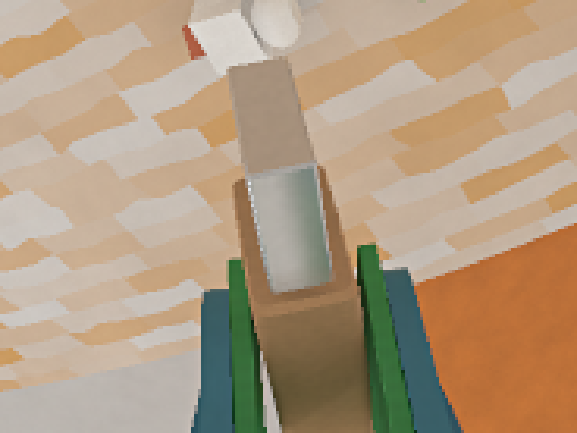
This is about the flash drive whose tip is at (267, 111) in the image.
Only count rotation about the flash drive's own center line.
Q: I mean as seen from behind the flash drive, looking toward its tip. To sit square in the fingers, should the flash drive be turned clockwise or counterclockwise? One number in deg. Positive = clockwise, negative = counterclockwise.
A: -4
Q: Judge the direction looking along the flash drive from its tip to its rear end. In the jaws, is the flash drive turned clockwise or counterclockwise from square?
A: Counterclockwise
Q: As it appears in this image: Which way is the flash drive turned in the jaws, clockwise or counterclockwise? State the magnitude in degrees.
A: Counterclockwise, 4°
